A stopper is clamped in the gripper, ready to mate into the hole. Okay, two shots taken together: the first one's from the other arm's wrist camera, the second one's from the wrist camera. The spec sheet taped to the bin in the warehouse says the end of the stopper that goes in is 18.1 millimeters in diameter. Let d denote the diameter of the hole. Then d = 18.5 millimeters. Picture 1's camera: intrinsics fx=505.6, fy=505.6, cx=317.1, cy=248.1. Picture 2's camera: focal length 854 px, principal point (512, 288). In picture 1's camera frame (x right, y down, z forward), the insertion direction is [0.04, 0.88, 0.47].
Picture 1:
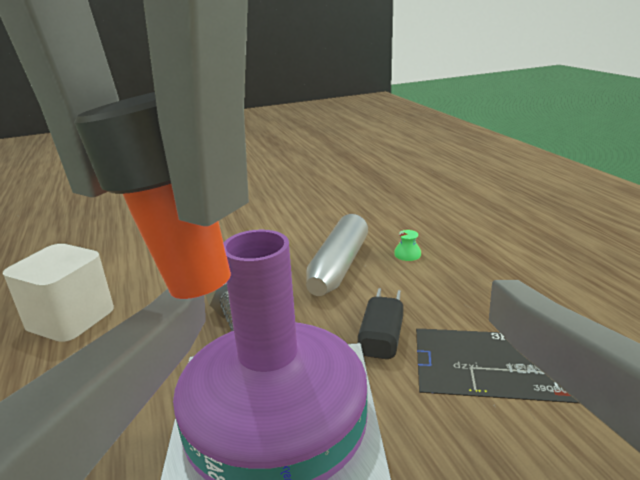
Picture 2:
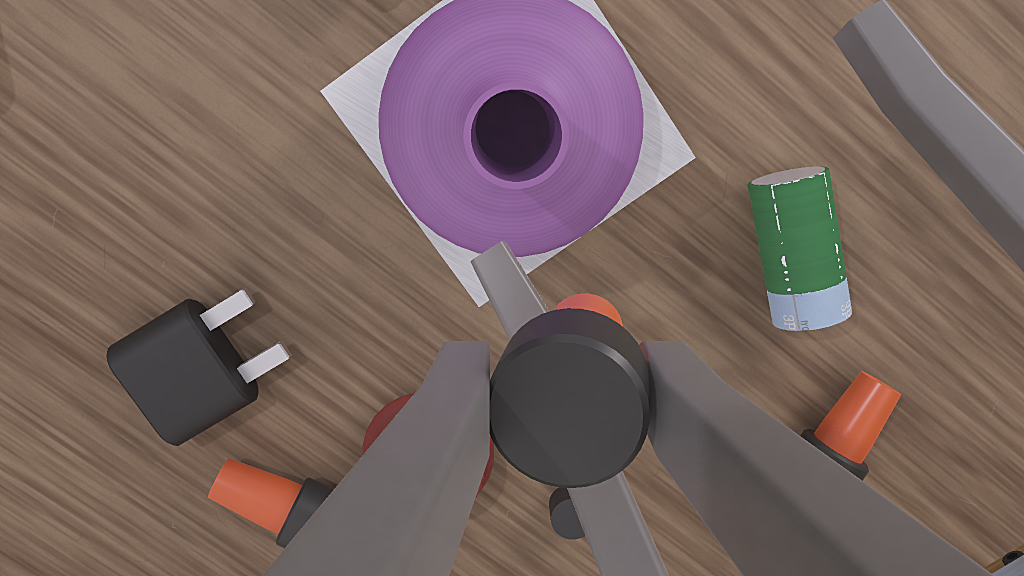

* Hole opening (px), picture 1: (255, 244)
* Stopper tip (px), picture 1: (200, 282)
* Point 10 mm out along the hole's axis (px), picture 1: (252, 215)
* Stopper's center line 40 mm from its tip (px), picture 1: (141, 117)
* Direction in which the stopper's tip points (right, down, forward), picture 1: [0.21, 0.89, 0.41]
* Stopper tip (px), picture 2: (585, 329)
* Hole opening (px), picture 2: (516, 136)
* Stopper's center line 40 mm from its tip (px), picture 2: (567, 406)
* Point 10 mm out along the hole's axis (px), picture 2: (517, 138)
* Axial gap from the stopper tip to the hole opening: 11 mm
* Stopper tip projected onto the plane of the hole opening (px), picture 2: (580, 316)
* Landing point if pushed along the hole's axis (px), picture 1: (206, 318)

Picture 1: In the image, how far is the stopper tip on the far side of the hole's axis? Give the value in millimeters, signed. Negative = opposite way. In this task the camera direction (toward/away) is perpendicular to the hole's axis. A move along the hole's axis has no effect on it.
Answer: -37

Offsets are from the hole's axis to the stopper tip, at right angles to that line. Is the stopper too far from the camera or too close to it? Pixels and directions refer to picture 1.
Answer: Too close to the camera, by 37 mm.

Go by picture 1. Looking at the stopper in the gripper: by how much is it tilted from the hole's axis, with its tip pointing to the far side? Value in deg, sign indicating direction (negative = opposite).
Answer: -5

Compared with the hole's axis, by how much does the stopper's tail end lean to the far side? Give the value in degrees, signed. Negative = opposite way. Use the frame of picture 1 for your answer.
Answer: 5

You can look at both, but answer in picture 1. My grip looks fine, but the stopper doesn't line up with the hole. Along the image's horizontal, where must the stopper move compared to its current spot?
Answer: To the right of it.

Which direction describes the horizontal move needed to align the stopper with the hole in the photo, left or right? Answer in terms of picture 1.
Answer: Right

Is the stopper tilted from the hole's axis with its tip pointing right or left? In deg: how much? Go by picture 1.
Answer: Right, 9°

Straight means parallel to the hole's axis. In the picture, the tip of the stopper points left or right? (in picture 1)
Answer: right
